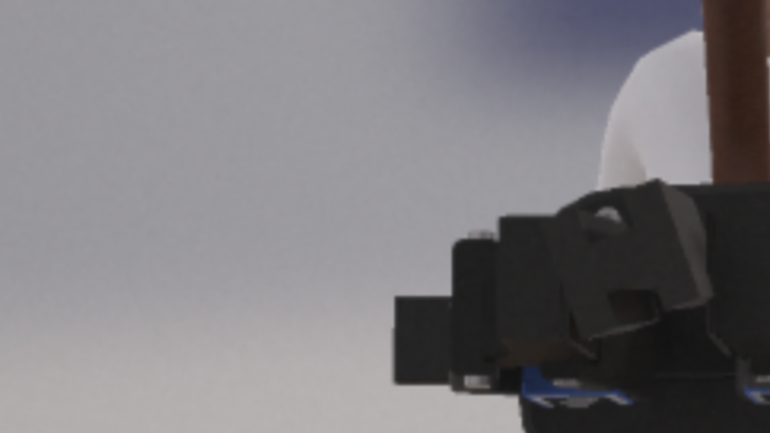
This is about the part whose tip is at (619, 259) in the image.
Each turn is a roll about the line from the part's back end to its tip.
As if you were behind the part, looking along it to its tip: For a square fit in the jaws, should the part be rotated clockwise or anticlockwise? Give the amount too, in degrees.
anticlockwise, 18°
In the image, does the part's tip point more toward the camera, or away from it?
toward
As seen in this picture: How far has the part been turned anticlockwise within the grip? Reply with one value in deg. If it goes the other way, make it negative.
18
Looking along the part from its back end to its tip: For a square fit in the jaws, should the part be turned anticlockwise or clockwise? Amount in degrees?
anticlockwise, 18°
